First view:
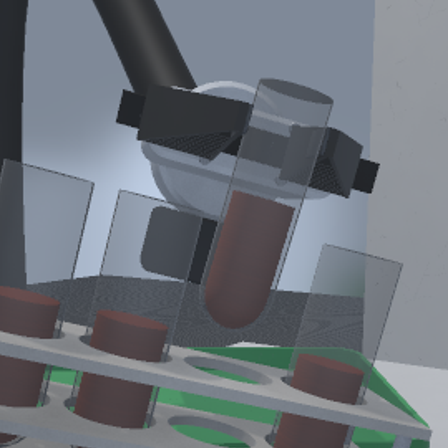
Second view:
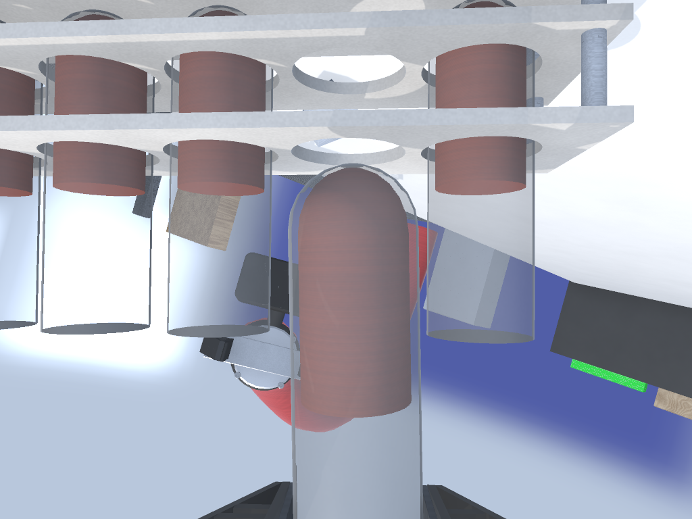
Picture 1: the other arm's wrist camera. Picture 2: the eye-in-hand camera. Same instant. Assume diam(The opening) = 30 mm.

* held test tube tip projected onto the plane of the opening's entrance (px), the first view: (219, 353)
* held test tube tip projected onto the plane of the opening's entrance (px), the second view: (352, 120)
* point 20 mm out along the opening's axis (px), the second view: (347, 229)
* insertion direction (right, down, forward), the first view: [-0.25, 0.96, 0.14]
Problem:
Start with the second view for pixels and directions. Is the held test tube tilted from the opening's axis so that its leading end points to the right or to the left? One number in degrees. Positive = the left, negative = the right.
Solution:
2
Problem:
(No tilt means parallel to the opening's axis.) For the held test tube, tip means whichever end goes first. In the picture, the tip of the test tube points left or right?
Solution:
left
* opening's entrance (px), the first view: (228, 370)
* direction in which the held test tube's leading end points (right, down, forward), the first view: [-0.28, 0.95, 0.16]
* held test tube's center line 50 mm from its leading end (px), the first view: (266, 193)
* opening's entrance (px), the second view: (348, 153)
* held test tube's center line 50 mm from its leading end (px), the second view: (356, 409)
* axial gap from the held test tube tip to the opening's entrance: 9.3 mm
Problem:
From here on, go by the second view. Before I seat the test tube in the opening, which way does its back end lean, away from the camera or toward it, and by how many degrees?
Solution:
Away from the camera, by 2 degrees.
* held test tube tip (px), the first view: (225, 328)
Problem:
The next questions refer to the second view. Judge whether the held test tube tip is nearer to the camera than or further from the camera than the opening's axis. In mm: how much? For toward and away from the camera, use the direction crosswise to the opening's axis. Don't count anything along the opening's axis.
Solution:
nearer, 28.0 mm
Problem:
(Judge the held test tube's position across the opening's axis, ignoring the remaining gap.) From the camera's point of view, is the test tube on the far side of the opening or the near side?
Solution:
The near side
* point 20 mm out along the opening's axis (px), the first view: (244, 310)
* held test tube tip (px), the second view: (352, 165)
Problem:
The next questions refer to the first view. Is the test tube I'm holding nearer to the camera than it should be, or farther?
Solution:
It's farther than it should be.
